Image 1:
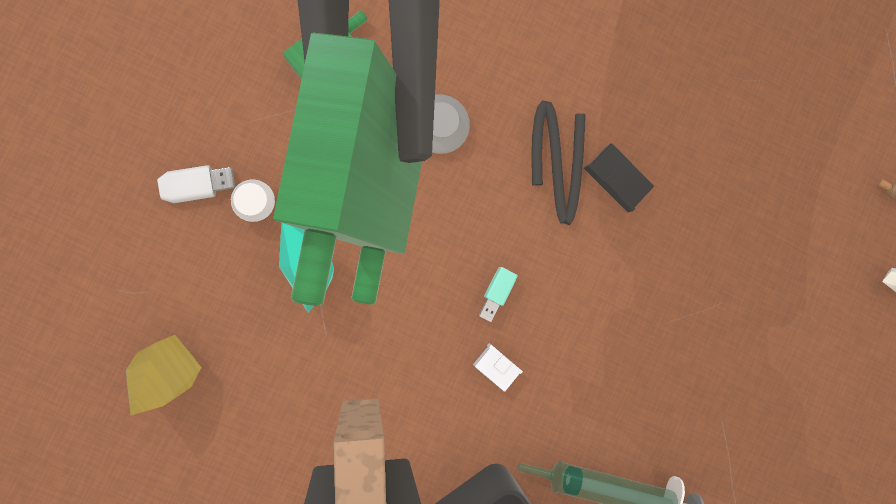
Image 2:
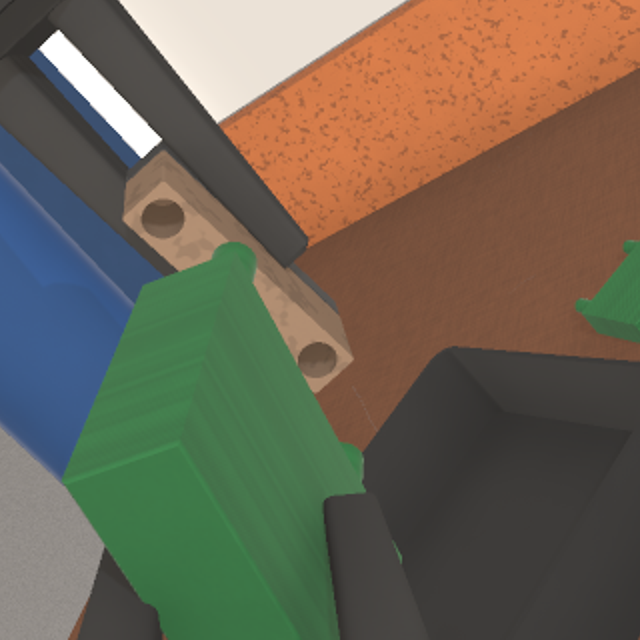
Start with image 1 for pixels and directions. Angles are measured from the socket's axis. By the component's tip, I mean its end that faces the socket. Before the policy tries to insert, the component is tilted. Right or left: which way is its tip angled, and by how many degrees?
Left, 13 degrees
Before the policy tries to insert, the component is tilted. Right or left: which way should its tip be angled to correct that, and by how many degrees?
Right, 13 degrees
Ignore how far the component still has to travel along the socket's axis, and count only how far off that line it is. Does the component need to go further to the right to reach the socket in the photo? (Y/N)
Y
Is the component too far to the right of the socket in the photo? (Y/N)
N
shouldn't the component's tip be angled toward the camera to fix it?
yes
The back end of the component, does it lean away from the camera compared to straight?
No
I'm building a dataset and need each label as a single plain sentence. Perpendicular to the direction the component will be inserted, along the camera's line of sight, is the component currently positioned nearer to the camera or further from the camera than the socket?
It is positioned further from the camera.
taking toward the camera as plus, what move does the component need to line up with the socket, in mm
+4 mm
